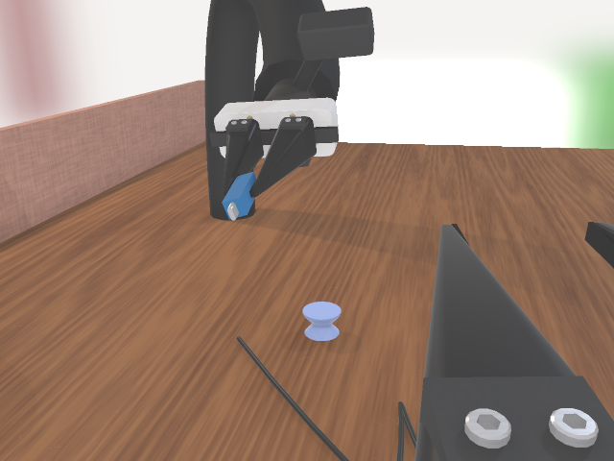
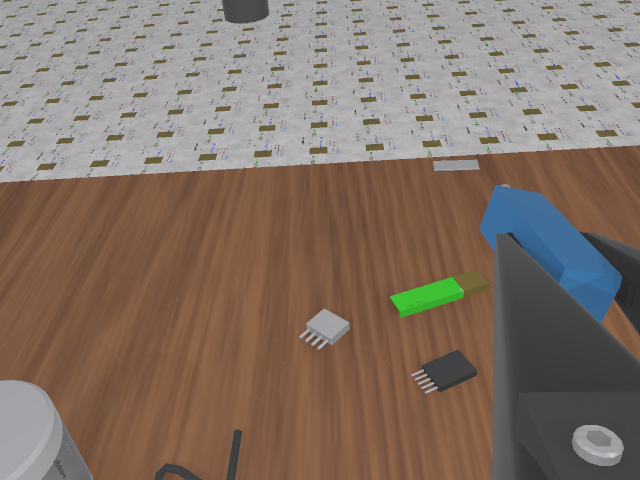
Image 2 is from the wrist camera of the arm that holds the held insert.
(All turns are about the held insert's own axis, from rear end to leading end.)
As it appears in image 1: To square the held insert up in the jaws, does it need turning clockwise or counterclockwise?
clockwise

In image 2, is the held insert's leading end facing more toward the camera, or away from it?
away

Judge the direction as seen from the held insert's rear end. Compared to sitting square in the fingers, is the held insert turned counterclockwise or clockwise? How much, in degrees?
clockwise, 13 degrees

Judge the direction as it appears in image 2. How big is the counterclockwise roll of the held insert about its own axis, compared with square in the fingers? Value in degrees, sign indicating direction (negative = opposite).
-13
